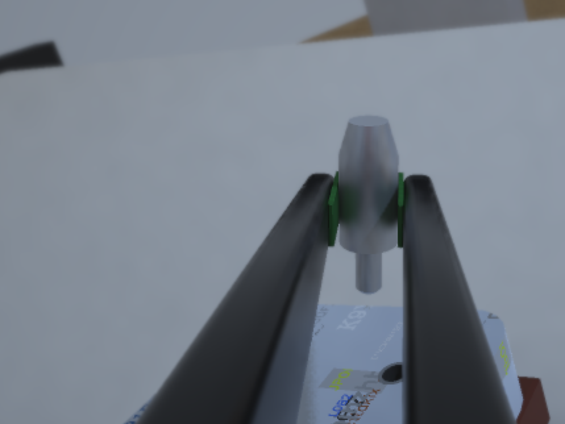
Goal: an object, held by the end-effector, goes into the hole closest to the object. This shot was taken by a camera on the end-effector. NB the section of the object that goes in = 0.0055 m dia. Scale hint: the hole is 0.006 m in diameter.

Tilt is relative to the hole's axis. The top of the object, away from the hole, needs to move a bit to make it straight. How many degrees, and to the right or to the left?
15.8° to the left
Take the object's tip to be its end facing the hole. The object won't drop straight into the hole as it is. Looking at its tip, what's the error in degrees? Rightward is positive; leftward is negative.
-15.8°
